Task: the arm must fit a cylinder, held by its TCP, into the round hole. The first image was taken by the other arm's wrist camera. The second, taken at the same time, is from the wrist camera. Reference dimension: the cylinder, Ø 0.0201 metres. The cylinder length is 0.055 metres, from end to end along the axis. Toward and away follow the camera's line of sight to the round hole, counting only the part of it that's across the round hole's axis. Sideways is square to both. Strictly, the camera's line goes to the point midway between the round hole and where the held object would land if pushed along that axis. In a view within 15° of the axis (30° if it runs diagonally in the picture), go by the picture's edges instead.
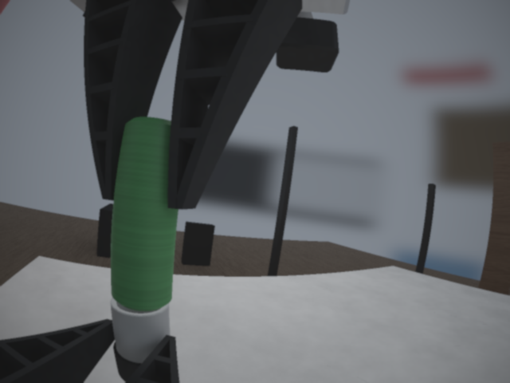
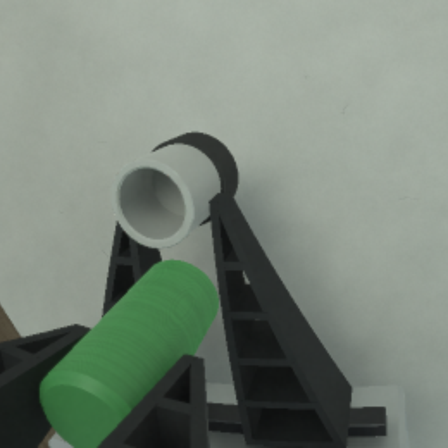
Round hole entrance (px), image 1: [139, 301]
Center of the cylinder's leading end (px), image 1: [141, 298]
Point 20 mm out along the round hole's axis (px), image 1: [138, 256]
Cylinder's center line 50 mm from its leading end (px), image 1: [155, 140]
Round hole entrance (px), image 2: [150, 205]
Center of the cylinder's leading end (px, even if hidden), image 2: [182, 293]
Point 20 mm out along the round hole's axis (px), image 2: [115, 227]
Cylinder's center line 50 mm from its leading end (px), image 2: [97, 408]
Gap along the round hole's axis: 12.0 mm
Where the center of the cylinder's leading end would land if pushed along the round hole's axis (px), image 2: [198, 274]
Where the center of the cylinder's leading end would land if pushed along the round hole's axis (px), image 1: [143, 329]

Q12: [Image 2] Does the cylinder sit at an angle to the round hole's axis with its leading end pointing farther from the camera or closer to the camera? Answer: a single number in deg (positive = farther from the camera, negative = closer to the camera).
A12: +1.8

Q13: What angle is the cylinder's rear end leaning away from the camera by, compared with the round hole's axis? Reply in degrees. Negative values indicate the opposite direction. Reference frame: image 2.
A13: -1.8

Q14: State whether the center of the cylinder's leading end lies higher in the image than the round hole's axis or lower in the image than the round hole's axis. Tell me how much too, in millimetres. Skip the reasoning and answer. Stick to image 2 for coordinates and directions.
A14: Lower, 22.6 mm
